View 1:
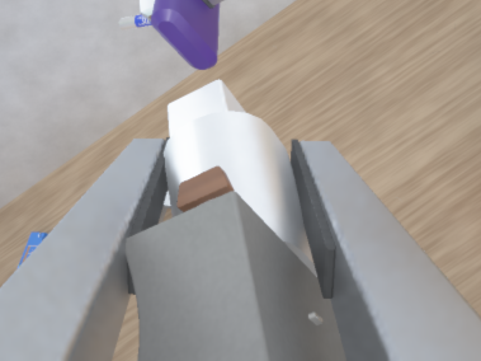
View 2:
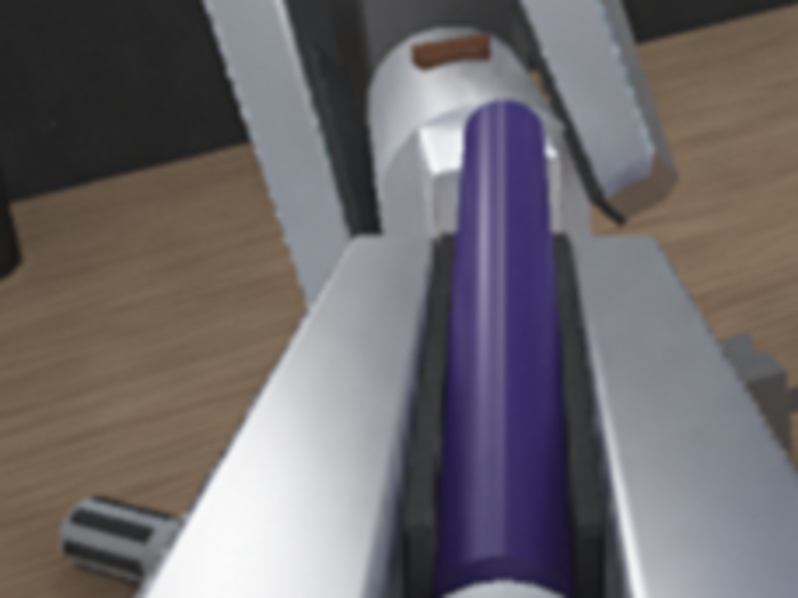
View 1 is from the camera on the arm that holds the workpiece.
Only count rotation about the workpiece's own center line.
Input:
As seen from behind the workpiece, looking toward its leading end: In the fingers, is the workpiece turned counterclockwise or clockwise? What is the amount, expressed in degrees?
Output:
28 degrees counterclockwise
